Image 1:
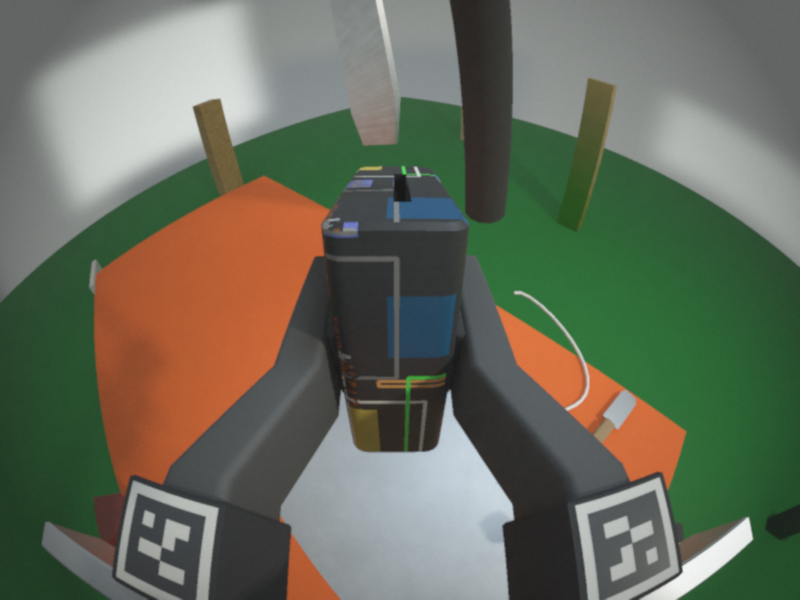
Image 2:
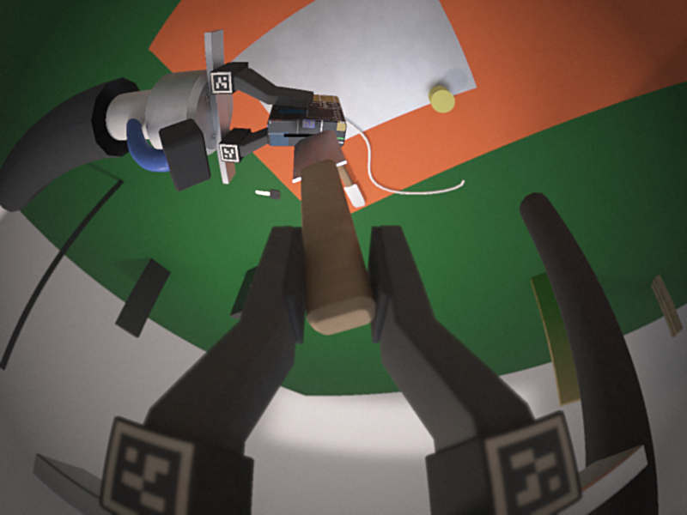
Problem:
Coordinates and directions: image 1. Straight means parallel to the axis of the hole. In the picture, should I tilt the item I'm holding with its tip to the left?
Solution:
Yes
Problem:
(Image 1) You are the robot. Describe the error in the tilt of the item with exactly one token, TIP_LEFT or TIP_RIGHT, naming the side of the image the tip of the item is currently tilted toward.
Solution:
TIP_RIGHT
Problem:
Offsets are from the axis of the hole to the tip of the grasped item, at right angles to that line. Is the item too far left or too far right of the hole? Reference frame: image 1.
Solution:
left
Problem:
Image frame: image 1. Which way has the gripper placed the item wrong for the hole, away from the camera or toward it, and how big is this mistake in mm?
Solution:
Away from the camera, 5.3 mm.
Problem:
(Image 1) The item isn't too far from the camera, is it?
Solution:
Yes, it is.
